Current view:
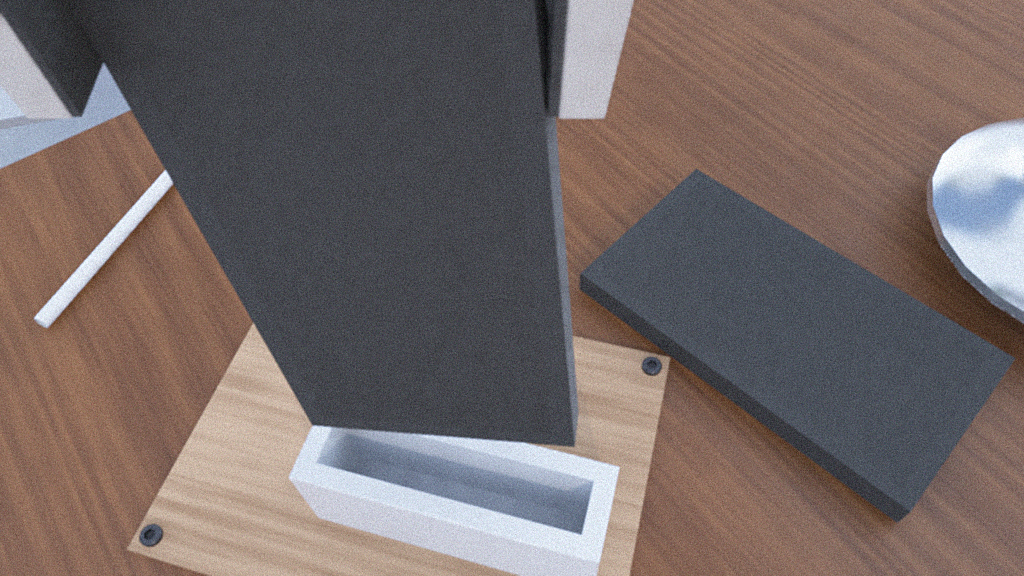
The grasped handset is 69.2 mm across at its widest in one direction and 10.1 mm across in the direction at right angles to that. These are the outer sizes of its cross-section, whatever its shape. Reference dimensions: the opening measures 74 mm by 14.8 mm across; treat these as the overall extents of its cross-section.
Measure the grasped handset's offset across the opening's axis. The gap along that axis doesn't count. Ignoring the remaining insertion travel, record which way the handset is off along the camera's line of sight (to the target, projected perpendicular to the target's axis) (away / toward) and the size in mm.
Away, 9 mm
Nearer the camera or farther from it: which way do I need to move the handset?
Nearer the camera.
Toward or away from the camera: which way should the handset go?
Toward the camera
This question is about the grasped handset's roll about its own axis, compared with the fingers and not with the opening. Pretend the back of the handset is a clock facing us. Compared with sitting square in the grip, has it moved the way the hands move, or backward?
It has moved the way the hands move, 9°.
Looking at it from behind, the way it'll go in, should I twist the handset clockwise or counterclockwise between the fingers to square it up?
counterclockwise
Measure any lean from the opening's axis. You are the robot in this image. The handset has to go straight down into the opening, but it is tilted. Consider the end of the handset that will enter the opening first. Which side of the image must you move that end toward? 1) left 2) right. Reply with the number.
1
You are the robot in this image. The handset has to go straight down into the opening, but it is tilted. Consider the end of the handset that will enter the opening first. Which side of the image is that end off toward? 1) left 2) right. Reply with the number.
2
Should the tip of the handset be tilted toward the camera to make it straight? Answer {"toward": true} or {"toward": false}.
{"toward": false}
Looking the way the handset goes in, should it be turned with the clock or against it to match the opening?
With it
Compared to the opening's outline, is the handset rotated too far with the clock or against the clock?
against
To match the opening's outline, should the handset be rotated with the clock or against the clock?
with
